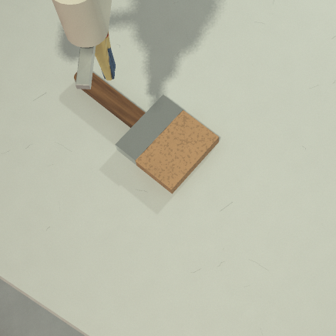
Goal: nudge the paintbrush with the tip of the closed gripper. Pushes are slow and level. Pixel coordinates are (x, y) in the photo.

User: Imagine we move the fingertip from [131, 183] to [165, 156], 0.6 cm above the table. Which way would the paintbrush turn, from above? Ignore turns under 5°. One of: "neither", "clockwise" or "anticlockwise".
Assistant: anticlockwise
